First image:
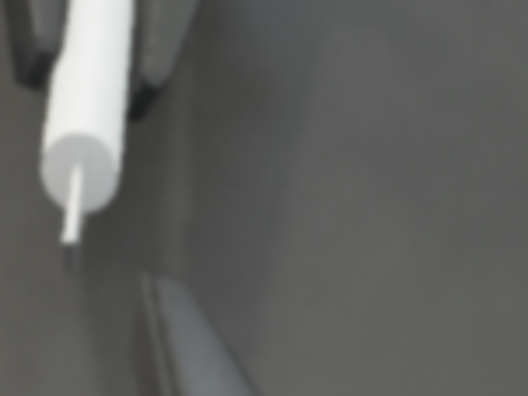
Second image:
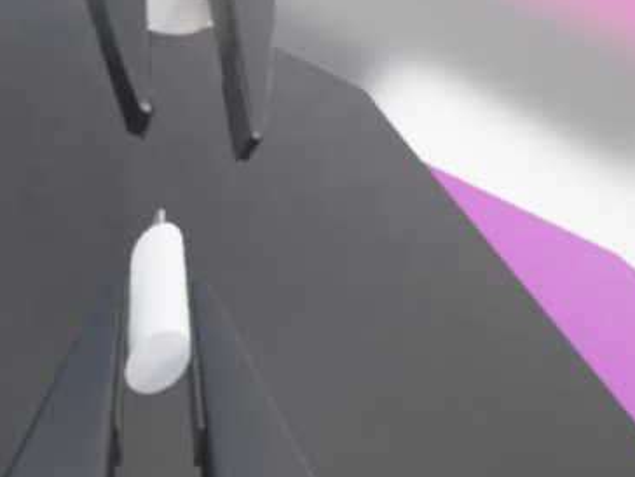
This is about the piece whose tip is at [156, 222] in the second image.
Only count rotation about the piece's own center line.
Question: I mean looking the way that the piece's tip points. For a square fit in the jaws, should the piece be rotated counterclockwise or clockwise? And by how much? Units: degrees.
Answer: Counterclockwise, 21°
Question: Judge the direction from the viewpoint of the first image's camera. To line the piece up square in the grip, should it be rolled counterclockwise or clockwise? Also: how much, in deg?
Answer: Clockwise, 21°
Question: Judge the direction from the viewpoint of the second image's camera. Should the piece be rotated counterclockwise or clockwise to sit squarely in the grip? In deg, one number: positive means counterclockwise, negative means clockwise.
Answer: 21
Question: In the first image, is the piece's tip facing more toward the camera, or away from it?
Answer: Toward
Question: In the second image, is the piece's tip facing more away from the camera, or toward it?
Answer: Away
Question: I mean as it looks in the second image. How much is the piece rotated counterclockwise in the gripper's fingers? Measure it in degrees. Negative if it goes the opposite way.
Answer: -21
